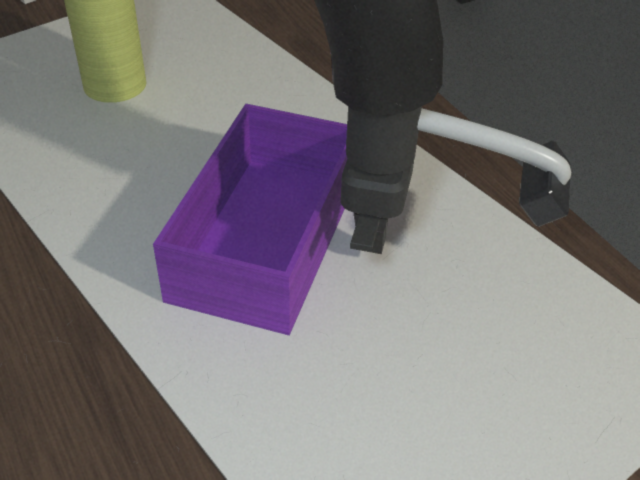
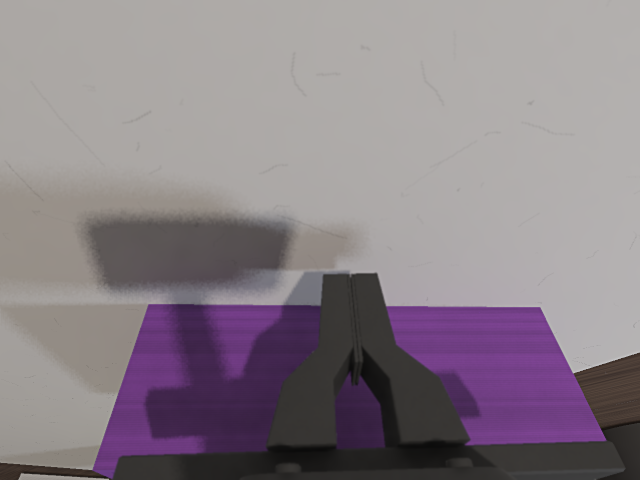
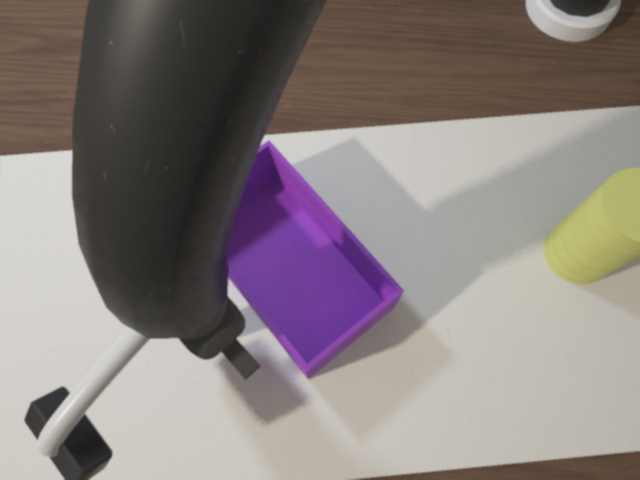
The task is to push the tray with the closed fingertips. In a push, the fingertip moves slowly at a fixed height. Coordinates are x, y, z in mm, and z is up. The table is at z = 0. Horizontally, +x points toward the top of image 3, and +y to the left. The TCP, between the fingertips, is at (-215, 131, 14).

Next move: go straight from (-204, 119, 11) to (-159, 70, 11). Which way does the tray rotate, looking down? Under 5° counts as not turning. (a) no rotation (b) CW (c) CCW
a
